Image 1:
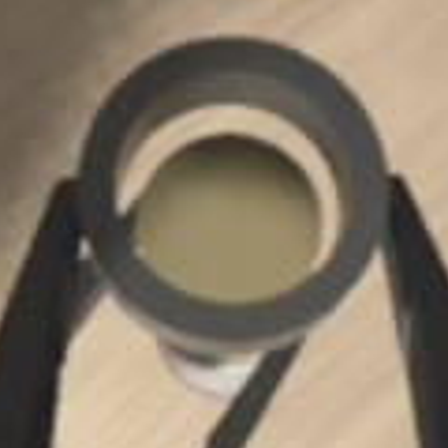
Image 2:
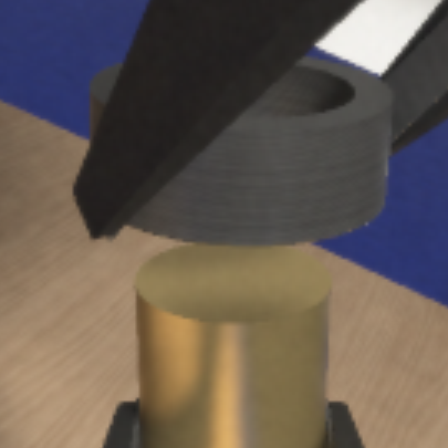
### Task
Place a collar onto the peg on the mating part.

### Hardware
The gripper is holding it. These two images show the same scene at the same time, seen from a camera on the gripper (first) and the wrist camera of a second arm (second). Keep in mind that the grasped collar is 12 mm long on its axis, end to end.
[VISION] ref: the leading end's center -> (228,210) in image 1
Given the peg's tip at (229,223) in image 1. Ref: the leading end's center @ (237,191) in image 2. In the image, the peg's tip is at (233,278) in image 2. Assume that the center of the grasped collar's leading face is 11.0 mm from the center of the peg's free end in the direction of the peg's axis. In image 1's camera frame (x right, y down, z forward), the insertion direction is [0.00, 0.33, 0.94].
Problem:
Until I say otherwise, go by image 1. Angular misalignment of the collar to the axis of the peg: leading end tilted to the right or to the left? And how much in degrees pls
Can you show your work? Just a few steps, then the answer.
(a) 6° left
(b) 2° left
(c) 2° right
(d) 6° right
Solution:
Leading end at (228,210)
10 mm back along its center line: (232,189)
If it were straight, that would be at (229,189)
The difference has a component of 3.5 px to the right
At about 9.56 px/mm, that's 3.5 / 9.56 = 0.4 mm
Its rear end leans asin(0.4 / 10) = 2° that way, so its leading end points to the left
=> b

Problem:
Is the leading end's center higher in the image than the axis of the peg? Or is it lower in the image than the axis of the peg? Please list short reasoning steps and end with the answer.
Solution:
Leading end at (228,210), peg at (229,223)
Gap along the axis ≈ 11.0 mm
Pushed straight on, it lands at (228,231)
Its miss has a component of 7.7 px toward the bottom of the picture
Scale that way ≈ 8.24 px/mm
Offset = 7.7 / 8.24 = 0.9 mm
=> Lower
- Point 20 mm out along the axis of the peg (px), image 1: (230,183)
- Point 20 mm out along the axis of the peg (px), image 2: (233,111)
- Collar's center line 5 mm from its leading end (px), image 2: (239,148)
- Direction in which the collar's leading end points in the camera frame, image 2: [-0.03, 0.91, 0.41]
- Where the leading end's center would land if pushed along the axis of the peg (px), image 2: (237,281)

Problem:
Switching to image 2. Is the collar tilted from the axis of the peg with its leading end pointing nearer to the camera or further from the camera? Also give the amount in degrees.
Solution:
Nearer, 1°
